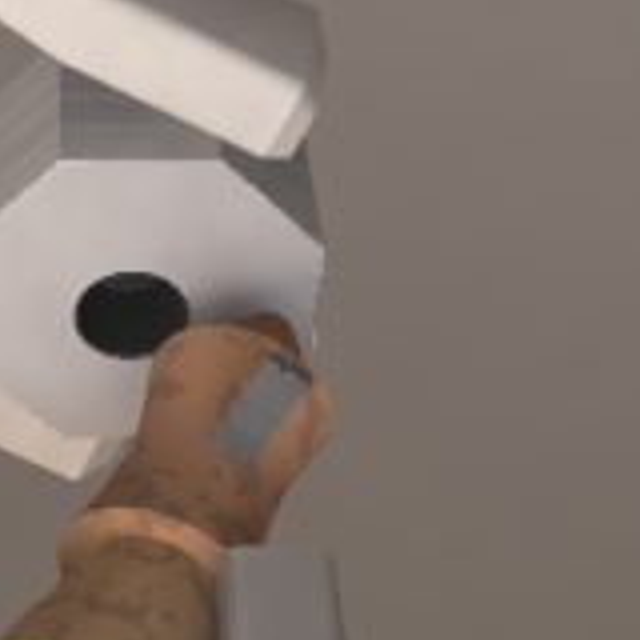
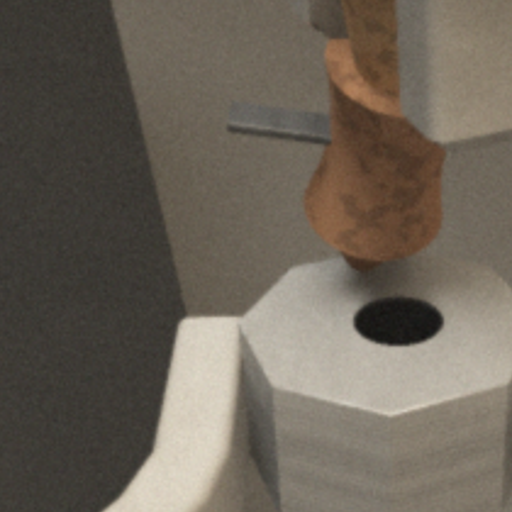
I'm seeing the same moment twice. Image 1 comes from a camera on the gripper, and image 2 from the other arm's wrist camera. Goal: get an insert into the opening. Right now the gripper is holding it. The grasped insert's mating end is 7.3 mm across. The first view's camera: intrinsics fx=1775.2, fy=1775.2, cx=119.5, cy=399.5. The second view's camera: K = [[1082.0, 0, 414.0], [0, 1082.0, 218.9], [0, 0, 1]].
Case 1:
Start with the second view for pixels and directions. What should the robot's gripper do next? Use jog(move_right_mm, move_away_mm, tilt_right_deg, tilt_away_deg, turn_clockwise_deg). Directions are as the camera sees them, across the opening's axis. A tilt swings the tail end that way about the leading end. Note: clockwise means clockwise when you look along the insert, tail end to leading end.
jog(3.5, -9.9, -9, 20, 0)
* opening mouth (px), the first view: (131, 316)
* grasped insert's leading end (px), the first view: (271, 330)
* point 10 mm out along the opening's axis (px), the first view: (136, 407)
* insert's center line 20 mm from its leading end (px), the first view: (185, 515)
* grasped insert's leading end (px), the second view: (362, 258)
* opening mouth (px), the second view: (398, 320)
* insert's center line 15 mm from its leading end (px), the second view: (384, 156)
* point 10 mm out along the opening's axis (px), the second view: (397, 229)
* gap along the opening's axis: 1 mm
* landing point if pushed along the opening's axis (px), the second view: (362, 269)
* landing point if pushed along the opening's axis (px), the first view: (269, 318)
